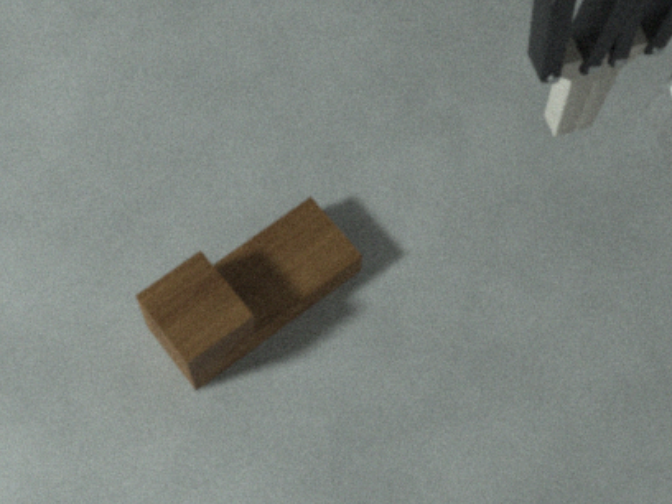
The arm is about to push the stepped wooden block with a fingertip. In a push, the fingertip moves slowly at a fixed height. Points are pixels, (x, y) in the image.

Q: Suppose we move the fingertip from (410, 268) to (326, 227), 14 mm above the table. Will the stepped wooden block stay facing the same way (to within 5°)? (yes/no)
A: no
